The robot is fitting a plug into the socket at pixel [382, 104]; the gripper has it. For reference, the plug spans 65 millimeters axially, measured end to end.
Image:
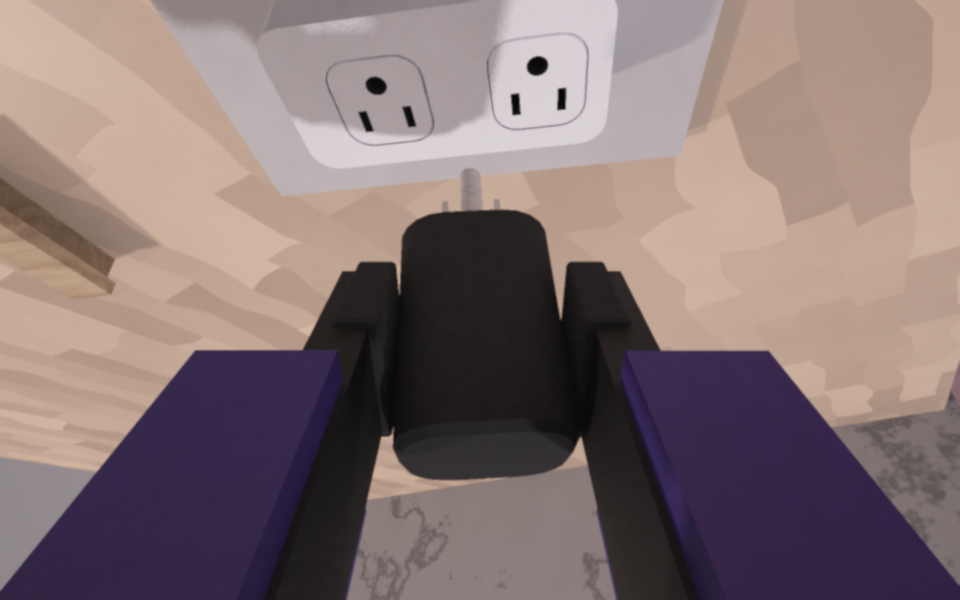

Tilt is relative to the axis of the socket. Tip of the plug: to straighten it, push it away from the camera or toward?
Toward
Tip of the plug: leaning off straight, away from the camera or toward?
Away
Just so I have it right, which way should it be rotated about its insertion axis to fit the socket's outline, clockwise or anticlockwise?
Anticlockwise
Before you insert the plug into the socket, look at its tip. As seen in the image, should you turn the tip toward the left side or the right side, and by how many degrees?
The right side, 2 degrees
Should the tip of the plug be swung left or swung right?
It should be swung right.
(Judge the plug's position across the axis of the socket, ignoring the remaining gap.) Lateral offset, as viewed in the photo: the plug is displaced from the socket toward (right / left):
Right
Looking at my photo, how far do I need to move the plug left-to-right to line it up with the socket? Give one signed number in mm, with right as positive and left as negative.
-24 mm
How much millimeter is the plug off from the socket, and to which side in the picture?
24 mm to the right
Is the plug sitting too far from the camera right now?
No
